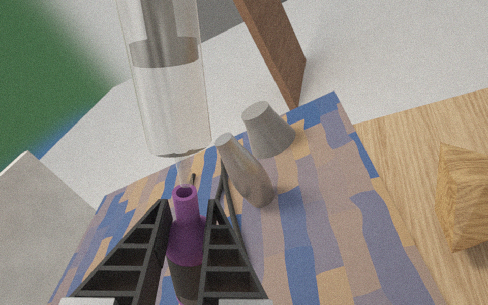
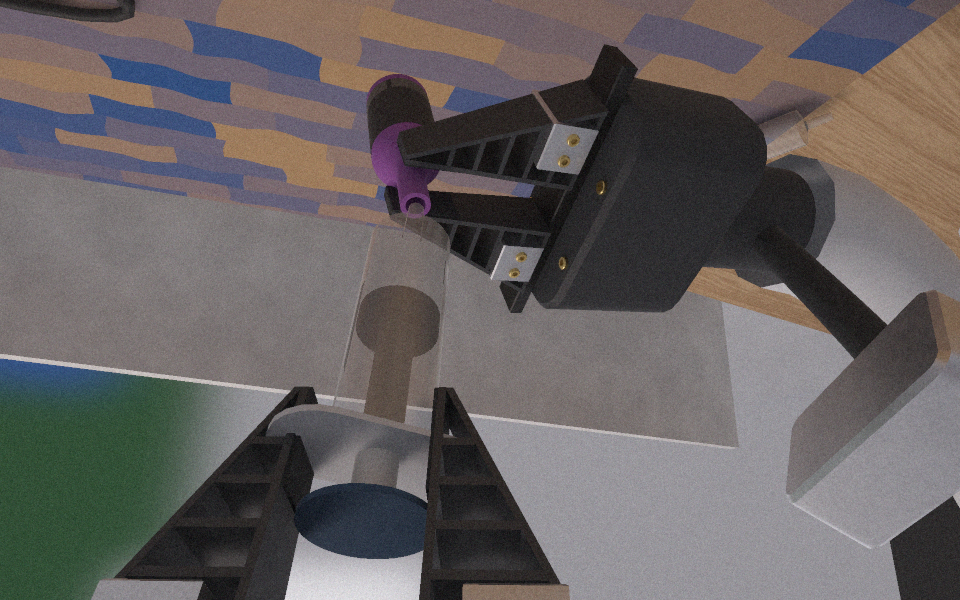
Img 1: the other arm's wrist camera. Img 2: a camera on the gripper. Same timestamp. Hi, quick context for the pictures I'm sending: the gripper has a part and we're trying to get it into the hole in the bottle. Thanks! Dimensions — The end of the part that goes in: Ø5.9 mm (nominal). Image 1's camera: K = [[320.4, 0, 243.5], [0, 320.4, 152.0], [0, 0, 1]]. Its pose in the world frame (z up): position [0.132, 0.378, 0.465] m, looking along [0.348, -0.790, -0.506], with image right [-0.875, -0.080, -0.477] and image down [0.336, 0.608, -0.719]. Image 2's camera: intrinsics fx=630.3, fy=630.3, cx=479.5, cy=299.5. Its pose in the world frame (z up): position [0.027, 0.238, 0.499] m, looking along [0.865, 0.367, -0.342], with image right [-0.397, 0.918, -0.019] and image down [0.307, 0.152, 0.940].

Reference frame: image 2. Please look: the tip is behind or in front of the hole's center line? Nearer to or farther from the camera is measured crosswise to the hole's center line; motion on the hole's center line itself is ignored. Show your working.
Image 2: tip at [416, 208], hole at [415, 205]
Image 1: tip at [186, 184], hole at [184, 191]
Let g be the gap along the axis, d the offset away from image 2's camera, and s the offset to the right in image 2
s ≈ 0.0 mm
In image 2 it looks 1.0 mm out along the axis: 0.57 g + 0.82 d = 1.0
In image 1 it looks 2.8 mm out along the axis: 0.72 g - 0.08 d - 0.69 s = 2.8
Solving: g = 3.7 mm, d = -1.4 mm
So: in front

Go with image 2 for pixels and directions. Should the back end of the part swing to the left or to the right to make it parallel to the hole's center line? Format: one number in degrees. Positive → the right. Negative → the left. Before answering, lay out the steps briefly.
Tip at [416, 208]
50 mm back along its center line: [398, 322]
If it were straight, that would be at [435, 319]
The difference has a component of 37.0 px to the left
At about 3.88 px/mm, that's 37.0 / 3.88 = 9.5 mm
Its back end leans asin(9.5 / 50) = 11° that way, so its tip points to the right
So: 11
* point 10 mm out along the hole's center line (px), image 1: [181, 172]
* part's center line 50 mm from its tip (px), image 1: [165, 52]
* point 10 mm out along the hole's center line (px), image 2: [418, 224]
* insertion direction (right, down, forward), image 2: [-0.17, -0.68, 0.71]
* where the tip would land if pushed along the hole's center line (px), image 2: [415, 202]
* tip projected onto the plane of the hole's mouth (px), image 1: [187, 191]
